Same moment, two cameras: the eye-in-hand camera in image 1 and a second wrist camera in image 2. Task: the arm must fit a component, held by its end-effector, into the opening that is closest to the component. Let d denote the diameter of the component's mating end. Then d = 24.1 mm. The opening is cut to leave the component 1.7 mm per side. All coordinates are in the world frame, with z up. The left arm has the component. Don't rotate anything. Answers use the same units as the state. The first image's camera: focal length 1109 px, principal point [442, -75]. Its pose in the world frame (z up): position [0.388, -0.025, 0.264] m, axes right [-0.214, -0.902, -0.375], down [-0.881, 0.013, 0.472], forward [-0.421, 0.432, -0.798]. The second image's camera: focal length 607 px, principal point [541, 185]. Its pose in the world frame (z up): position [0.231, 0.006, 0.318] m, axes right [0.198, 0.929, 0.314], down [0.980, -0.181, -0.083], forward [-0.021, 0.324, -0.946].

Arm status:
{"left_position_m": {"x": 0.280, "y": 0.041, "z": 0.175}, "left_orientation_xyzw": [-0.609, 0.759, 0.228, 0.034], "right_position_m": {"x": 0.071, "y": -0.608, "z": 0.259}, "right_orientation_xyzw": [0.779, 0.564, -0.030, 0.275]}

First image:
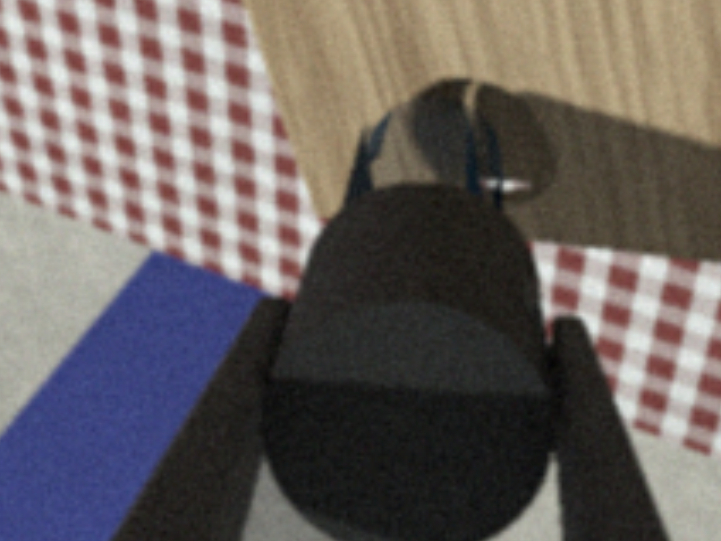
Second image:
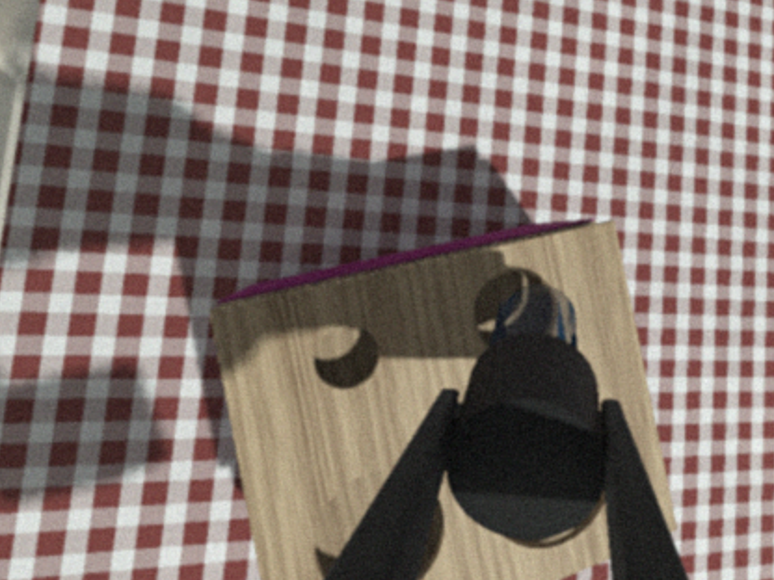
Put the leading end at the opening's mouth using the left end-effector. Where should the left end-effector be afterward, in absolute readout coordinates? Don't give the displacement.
{"x": 0.278, "y": 0.036, "z": 0.167}

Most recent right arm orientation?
[0.779, 0.564, -0.030, 0.275]

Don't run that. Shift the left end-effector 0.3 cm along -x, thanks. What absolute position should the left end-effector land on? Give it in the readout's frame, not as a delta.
{"x": 0.277, "y": 0.041, "z": 0.175}
